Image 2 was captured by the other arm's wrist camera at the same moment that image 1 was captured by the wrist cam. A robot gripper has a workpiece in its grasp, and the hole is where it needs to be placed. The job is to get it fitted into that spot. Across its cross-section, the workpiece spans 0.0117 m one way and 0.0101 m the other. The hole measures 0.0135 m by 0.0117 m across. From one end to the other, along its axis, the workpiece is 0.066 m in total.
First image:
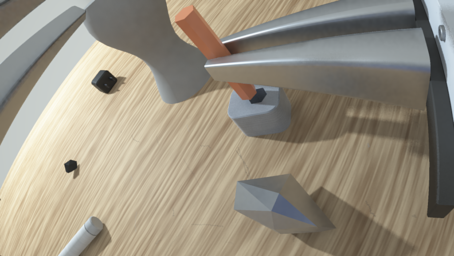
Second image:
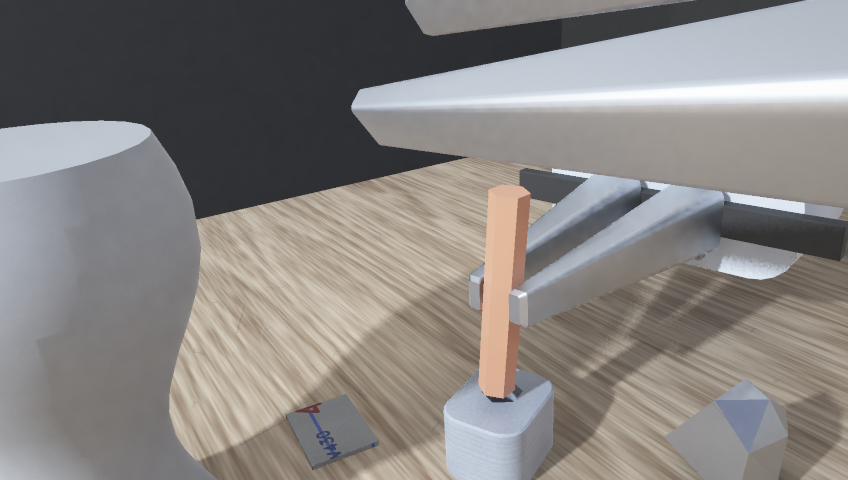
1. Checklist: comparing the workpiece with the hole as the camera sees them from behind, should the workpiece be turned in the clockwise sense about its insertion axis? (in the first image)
No
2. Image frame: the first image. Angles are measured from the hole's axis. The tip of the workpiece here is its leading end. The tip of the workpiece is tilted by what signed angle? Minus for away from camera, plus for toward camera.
-4°
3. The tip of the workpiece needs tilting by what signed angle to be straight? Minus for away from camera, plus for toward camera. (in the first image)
+4°
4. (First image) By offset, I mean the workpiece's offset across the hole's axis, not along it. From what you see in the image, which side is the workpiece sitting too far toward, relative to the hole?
The left
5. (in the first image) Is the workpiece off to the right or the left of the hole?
It's off to the left.
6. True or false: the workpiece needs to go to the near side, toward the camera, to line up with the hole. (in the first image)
True
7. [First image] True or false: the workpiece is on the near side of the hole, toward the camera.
False
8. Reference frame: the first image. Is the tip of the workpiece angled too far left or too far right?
Too far right
